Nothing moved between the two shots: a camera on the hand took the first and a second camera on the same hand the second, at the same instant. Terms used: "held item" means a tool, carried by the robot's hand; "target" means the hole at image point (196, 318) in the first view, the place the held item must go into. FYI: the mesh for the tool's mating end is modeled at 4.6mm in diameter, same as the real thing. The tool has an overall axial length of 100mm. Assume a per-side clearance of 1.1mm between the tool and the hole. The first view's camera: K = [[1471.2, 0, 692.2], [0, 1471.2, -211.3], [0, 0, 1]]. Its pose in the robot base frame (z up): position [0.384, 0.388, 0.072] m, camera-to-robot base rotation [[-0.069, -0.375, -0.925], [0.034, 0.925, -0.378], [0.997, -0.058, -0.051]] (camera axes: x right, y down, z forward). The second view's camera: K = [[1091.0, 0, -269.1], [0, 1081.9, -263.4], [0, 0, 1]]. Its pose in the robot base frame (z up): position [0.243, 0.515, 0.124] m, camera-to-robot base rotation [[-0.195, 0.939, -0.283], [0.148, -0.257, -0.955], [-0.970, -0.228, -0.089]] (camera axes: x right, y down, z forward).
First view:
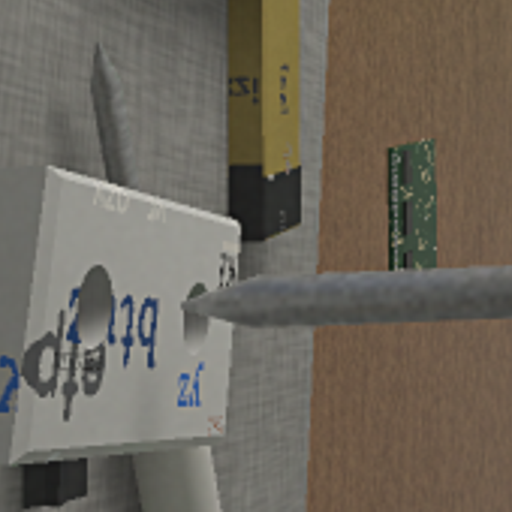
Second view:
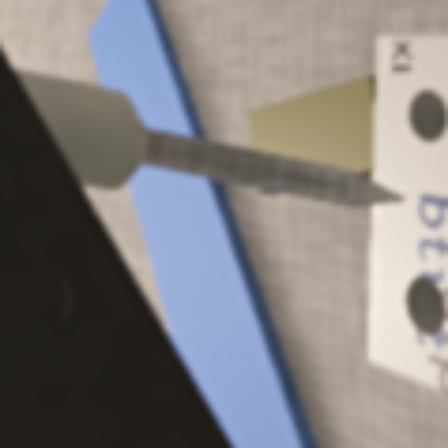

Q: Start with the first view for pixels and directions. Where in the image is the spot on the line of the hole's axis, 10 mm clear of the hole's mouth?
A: (295, 314)
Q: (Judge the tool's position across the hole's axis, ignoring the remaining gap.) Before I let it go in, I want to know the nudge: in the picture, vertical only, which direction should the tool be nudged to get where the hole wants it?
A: Down
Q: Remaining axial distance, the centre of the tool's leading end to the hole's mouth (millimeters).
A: 2.8 mm
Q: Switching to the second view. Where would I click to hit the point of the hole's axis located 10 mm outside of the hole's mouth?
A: (357, 100)
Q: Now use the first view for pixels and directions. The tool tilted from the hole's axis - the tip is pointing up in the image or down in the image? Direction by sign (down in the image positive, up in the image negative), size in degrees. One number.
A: 0
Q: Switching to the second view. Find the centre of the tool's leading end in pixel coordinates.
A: (403, 199)
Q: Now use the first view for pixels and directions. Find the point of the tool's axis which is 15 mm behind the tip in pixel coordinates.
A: (341, 298)
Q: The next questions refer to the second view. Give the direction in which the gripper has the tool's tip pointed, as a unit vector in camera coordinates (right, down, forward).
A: [0.97, 0.23, 0.09]
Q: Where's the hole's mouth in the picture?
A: (427, 115)
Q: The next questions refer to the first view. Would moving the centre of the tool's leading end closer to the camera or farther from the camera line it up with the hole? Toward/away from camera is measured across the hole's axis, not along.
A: farther
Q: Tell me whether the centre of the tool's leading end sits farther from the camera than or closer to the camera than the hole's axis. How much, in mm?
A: 10.9 mm closer
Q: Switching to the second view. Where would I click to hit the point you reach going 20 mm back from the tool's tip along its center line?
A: (258, 169)
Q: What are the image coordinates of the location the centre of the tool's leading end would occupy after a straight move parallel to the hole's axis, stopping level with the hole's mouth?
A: (423, 203)
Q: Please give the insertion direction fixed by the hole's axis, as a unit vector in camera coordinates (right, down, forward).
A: [0.97, 0.23, 0.09]
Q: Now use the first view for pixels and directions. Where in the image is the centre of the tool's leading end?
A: (182, 305)
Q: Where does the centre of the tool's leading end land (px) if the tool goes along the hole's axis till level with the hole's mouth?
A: (152, 306)
